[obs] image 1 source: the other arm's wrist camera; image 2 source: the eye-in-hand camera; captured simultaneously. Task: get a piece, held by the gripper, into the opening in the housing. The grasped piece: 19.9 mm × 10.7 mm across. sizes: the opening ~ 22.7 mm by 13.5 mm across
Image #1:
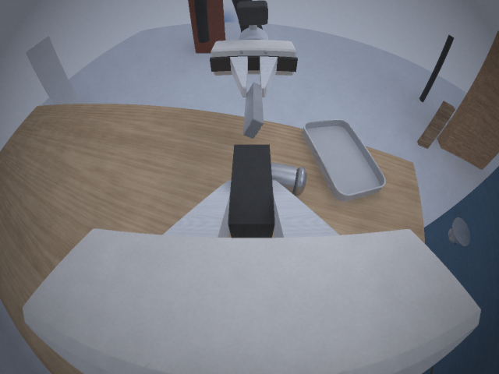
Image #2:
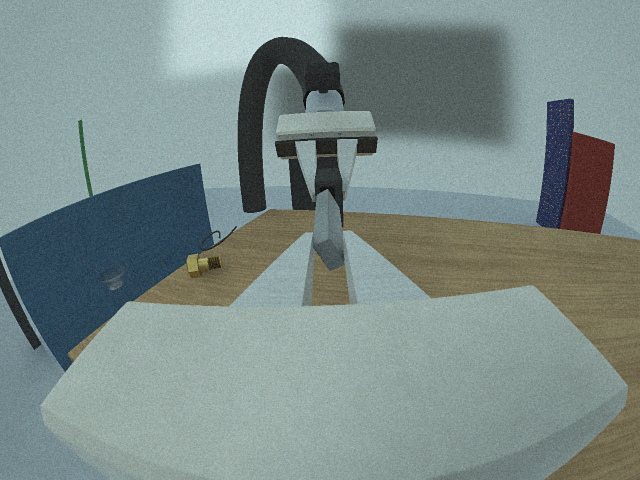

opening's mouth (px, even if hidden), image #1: (253, 158)
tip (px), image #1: (253, 129)
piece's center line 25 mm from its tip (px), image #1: (253, 114)
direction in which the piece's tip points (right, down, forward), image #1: [-0.01, 0.78, -0.62]
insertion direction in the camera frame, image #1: [0.00, 0.82, -0.58]
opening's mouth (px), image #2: (327, 199)
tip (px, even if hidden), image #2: (328, 201)
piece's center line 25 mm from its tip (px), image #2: (328, 213)
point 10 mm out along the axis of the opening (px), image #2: (327, 202)
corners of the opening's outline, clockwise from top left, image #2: (319, 187), (334, 187), (335, 210), (321, 211)
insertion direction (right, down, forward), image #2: [0.00, -0.45, 0.90]
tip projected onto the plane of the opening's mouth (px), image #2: (327, 192)
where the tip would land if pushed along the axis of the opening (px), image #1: (253, 152)
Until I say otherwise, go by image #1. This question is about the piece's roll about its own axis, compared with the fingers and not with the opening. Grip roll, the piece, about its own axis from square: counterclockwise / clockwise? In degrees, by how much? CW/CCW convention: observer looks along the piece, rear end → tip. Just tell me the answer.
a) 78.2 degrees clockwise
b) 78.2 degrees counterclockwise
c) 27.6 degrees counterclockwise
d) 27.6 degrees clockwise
c
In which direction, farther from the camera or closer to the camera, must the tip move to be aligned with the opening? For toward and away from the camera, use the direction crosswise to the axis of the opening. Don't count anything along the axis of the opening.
farther
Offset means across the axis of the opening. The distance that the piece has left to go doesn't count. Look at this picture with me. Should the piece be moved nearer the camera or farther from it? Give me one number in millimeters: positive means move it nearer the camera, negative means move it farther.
-7 mm
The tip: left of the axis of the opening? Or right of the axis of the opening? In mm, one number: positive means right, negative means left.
0
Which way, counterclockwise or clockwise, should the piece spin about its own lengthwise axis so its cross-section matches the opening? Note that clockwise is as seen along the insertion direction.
clockwise
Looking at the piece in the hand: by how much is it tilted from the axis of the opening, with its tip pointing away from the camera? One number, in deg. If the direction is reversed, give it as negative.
-3.0
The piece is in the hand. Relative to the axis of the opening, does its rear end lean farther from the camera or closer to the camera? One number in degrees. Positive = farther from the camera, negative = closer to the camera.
3.0
